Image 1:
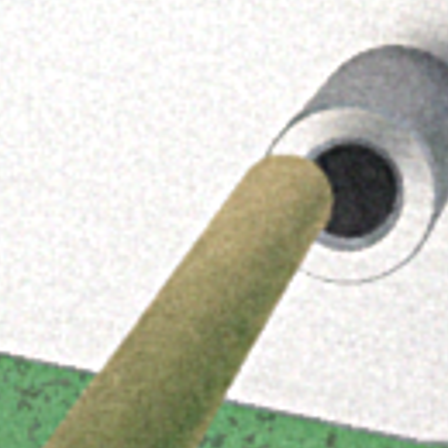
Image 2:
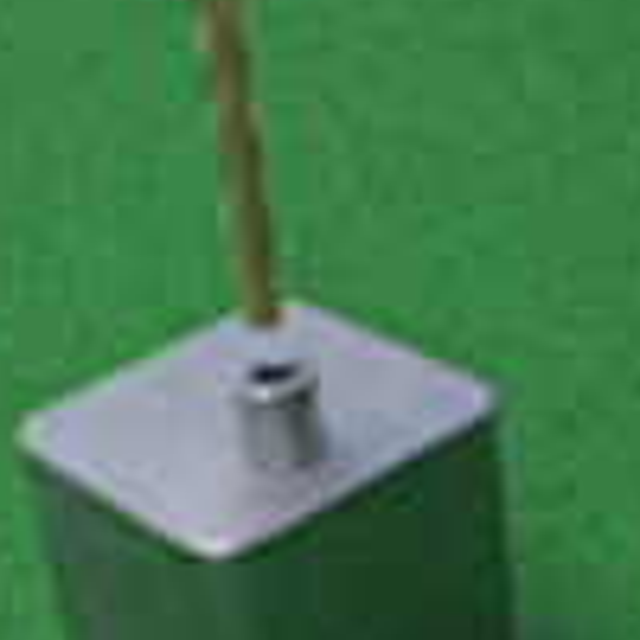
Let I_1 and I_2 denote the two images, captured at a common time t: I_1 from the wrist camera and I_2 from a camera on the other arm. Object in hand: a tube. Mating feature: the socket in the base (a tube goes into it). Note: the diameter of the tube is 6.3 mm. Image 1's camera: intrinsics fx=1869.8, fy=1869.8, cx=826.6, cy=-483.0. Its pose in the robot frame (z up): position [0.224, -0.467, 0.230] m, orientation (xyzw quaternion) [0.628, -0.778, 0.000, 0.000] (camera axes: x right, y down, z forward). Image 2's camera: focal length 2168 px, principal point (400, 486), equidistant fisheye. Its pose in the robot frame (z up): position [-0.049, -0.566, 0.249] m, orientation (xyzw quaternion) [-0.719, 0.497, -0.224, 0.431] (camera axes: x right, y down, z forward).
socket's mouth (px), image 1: (346, 194)
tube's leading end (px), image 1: (283, 200)
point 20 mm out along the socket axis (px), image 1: (259, 318)
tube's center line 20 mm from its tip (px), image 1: (190, 342)
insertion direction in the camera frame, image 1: [0.00, 0.00, 1.00]
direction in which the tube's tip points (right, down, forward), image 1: [-0.04, -0.03, 1.00]
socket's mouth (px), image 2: (272, 370)
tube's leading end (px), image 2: (262, 318)
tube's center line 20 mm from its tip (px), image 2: (244, 194)
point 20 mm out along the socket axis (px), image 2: (252, 245)
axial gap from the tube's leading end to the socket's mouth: 6.9 mm
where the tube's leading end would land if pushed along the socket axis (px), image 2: (268, 360)
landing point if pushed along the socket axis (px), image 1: (312, 164)
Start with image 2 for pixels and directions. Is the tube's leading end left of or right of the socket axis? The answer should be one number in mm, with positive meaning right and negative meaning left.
-0.3
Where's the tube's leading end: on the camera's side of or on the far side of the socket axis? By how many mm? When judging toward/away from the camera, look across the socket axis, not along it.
3.2 mm to the far side
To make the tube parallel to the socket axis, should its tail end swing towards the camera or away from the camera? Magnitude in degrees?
3° away
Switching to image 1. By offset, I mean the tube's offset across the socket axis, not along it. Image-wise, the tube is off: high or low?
High
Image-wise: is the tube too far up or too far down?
Too far up
